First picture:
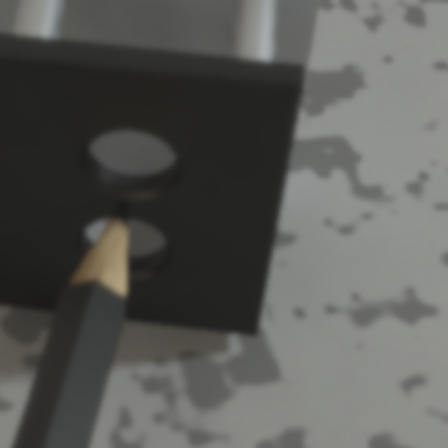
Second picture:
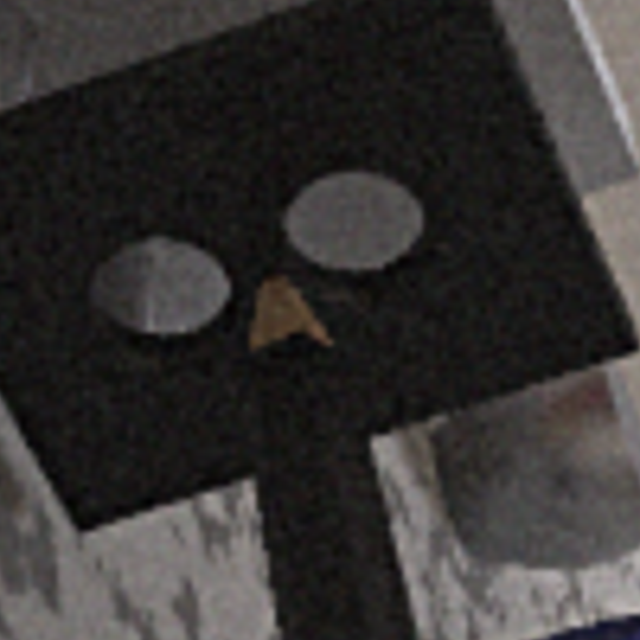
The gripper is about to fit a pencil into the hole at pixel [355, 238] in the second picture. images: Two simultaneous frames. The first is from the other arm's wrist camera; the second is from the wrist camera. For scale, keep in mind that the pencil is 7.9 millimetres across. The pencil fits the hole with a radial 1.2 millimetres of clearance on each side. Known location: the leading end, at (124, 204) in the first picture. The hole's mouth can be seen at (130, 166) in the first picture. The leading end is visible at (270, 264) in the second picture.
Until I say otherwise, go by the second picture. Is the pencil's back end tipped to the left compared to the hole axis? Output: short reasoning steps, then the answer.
Leading end at (270, 264)
30 mm back along its center line: (317, 492)
If it were straight, that would be at (276, 552)
The difference has a component of 43.7 px to the right
At about 16.14 px/mm, that's 43.7 / 16.14 = 2.7 mm
Its back end leans asin(2.7 / 30) = 5° that way, so its leading end points to the left
=> No
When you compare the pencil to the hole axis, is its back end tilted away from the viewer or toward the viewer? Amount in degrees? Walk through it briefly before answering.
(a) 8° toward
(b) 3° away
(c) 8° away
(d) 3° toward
Leading end at (270, 264)
30 mm back along its center line: (317, 492)
If it were straight, that would be at (276, 552)
The difference has a component of 53.7 px toward the viewer
At about 12.65 px/mm, that's 53.7 / 12.65 = 4.2 mm
Its back end leans asin(4.2 / 30) = 8° that way, so its leading end points away from the viewer
=> a
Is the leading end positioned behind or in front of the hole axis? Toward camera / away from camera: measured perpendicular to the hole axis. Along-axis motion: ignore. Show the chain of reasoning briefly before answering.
The second picture: leading end at (270, 264), hole at (355, 238)
The first picture: leading end at (124, 204), hole at (130, 166)
Let g be the gap along the axis, d the offset away from the second picture's camera, and s the offset to the right in the second picture
s ≈ -6.2 mm
In the second picture it looks 1.5 mm out along the axis: 0.58 g + 0.81 d + 0.02 s = 1.5
In the first picture it looks -0.1 mm across the axis (right is positive): 0.95 d + 0.3 s = -0.1
Solving: g = 0.2 mm, d = 1.9 mm
=> Behind
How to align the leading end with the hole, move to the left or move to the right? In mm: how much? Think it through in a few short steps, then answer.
Leading end at (270, 264), hole at (355, 238)
Gap along the axis ≈ 0.2 mm
Pushed straight in, it lands at (270, 262)
Its miss has a component of 85.9 px to the left
Scale that way ≈ 13.94 px/mm
Offset = 85.9 / 13.94 = 6.2 mm
=> 6.2 mm right
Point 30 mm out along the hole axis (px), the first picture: (100, 389)
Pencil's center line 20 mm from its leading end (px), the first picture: (87, 326)
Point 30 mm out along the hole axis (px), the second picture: (375, 524)
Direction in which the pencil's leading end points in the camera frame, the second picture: [-0.07, -0.29, 0.95]
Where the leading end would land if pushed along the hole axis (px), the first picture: (124, 202)
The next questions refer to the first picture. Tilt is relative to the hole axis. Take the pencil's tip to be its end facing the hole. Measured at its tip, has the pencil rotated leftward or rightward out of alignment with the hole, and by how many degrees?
Rightward, 6°
